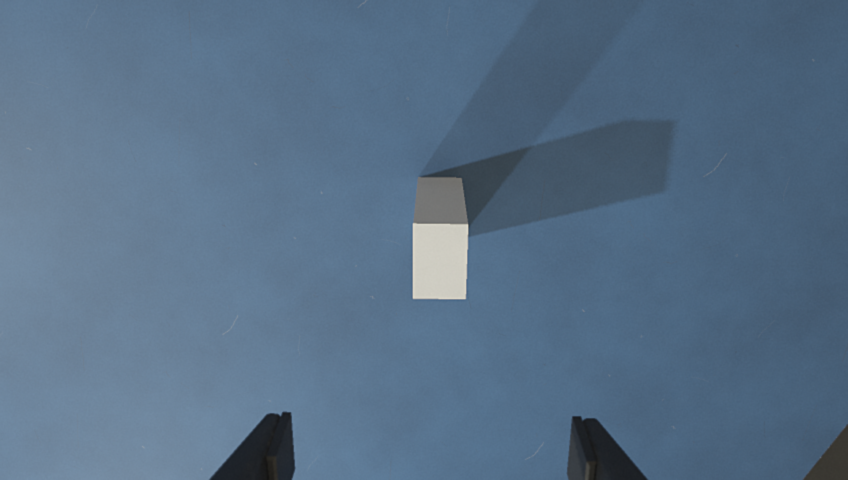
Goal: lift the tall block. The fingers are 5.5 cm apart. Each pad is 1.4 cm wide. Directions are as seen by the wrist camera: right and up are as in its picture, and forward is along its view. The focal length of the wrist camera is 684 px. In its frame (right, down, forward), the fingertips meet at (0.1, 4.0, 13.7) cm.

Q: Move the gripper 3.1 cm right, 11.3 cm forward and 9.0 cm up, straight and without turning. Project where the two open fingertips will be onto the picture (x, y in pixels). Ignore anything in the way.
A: (436, 104) and (587, 106)

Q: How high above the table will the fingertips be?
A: 2.8 cm

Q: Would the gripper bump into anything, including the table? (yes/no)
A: no

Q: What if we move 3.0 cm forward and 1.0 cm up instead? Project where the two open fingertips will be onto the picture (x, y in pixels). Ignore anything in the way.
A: (316, 364) and (543, 367)

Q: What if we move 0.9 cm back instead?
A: (285, 453) and (578, 458)

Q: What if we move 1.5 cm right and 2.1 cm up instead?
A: (370, 336) and (645, 340)

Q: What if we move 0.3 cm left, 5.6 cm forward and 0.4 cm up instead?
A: (321, 366) and (515, 369)
